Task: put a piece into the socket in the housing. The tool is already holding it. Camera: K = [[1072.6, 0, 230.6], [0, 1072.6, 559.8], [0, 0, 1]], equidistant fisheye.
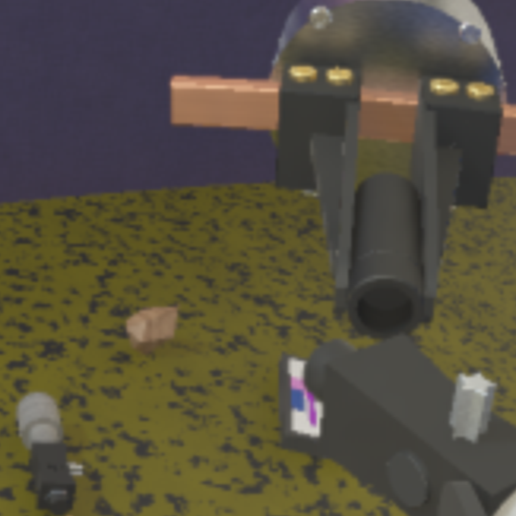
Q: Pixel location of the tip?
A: [326, 365]

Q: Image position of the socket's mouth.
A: [385, 310]

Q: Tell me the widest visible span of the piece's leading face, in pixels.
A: 60 px

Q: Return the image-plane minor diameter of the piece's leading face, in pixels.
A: 38 px

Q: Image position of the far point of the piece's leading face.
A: [325, 389]

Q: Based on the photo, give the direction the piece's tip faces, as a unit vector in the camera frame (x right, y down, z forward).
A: [-0.56, -0.59, 0.58]

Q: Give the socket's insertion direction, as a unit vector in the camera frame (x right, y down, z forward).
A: [0.12, -0.72, 0.68]

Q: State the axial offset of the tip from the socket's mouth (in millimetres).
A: 31.9 mm

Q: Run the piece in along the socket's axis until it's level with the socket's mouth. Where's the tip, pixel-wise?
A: [337, 250]

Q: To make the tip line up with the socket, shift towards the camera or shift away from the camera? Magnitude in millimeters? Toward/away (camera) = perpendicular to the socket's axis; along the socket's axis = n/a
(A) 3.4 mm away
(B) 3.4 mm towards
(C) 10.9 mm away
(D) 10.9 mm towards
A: C

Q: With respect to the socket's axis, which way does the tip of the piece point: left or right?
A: left

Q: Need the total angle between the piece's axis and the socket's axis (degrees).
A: 41°
